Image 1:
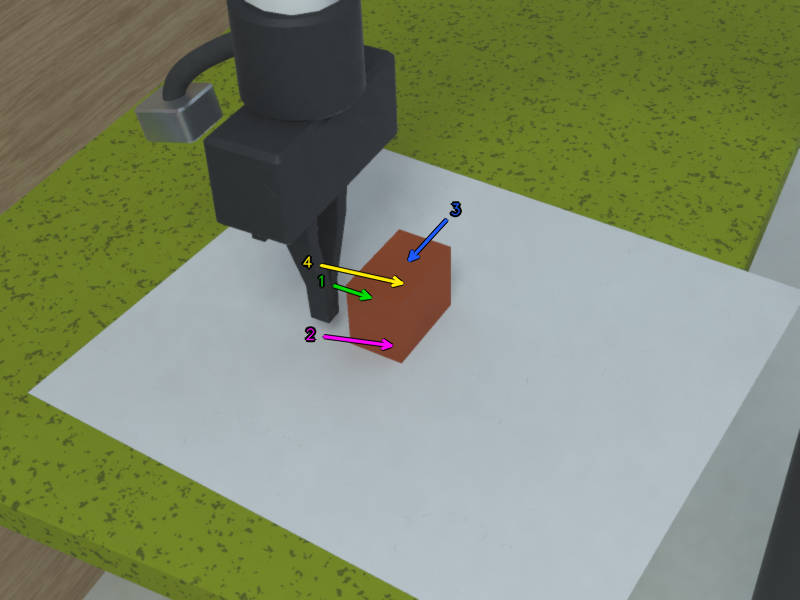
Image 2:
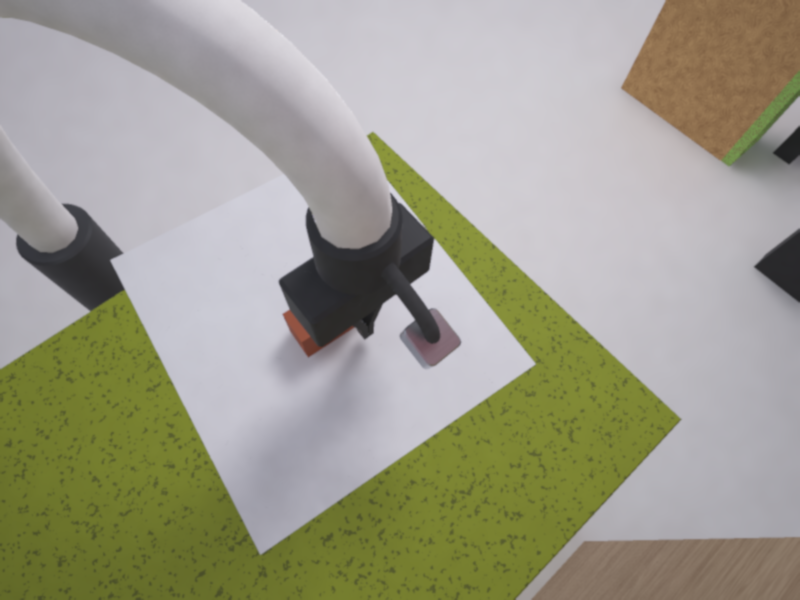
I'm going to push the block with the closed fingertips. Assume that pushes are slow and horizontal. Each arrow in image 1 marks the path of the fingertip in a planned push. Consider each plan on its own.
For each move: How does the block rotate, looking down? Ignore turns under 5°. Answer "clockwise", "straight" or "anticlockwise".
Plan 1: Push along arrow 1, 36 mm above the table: anticlockwise
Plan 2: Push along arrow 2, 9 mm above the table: anticlockwise
